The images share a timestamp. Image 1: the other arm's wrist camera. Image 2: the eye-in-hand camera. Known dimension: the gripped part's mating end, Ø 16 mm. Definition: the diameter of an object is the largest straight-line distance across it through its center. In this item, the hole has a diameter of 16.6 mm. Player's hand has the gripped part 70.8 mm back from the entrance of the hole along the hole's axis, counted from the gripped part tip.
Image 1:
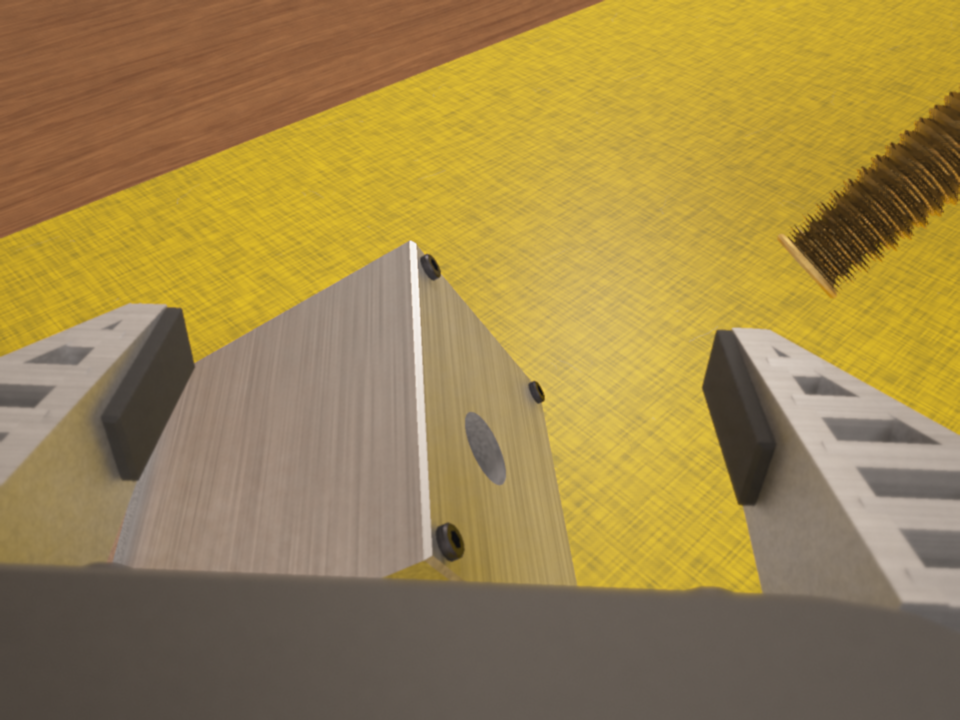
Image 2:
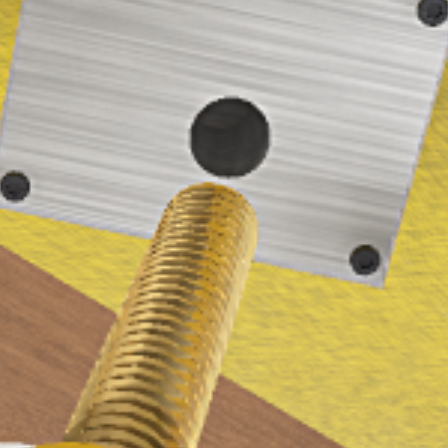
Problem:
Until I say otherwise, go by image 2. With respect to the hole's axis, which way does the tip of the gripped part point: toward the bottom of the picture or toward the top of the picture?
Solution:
up
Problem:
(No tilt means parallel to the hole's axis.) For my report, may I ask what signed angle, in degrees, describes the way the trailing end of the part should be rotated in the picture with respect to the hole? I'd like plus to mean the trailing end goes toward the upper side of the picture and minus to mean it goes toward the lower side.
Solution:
+11°
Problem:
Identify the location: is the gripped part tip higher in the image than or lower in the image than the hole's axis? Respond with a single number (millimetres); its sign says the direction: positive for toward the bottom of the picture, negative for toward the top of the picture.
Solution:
1.7
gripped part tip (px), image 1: (803,268)
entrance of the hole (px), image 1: (485,448)
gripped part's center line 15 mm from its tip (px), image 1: (873,212)
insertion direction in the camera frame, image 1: [-0.85, 0.42, 0.31]
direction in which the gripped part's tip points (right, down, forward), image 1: [-0.69, 0.63, 0.35]
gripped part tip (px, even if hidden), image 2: (210,226)
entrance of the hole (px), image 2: (229,138)
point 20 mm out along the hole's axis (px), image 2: (233,156)
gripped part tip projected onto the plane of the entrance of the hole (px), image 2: (202,146)
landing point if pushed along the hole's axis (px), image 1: (476,422)
